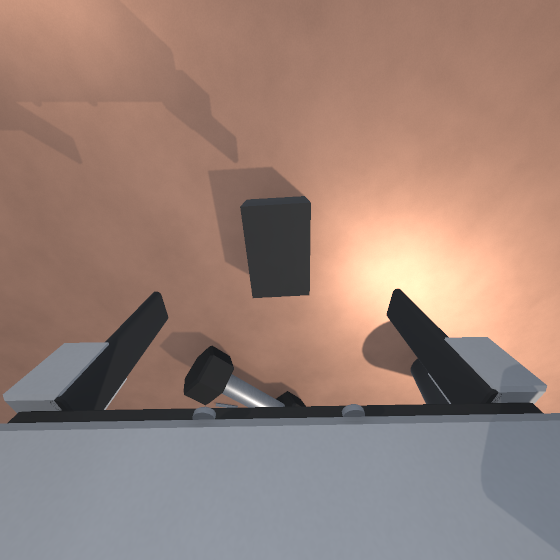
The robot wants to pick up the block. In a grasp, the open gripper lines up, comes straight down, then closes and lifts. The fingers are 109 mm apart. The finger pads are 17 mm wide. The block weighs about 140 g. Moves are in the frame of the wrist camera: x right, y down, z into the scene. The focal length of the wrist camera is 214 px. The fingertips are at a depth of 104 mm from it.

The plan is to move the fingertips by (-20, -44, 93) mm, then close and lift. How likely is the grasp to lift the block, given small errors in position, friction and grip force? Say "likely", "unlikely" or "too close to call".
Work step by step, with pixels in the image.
Open fingertips: (197, 245) and (315, 244)
Their height above the table: 12 mm
Way in: clear.
The fingers overlap it by 26 mm from their tips.
Width at the pads: 51 mm
Once gripped, the pads press on it head-on.
Weight: about 140 g
Center of mass: (278, 247), 0 mm horizontally from the middle of where it's gripped
The pads can hold that.
Answer: likely
